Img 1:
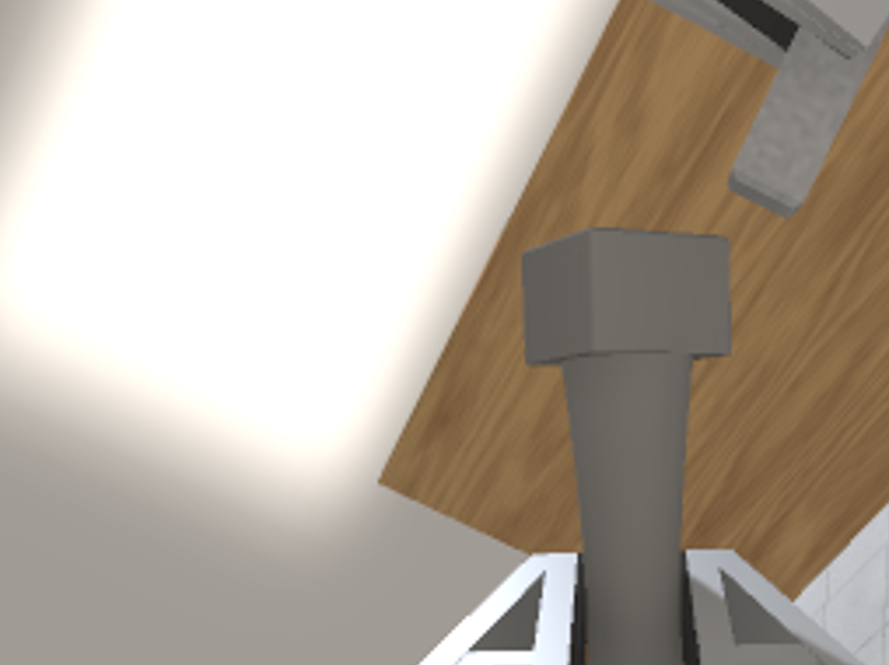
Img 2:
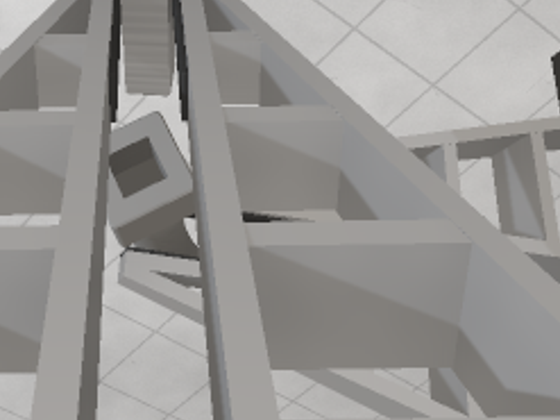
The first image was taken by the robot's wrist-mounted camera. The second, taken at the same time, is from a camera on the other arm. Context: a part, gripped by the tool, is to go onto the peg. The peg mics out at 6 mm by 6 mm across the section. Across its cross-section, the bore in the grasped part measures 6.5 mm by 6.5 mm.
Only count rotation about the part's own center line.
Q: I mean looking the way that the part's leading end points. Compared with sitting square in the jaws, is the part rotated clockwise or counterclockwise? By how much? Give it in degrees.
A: 30.1° clockwise

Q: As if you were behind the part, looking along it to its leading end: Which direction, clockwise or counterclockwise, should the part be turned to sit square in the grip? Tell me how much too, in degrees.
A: 30.1° counterclockwise

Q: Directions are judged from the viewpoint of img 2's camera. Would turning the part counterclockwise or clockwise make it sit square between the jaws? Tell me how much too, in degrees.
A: 30.1° clockwise
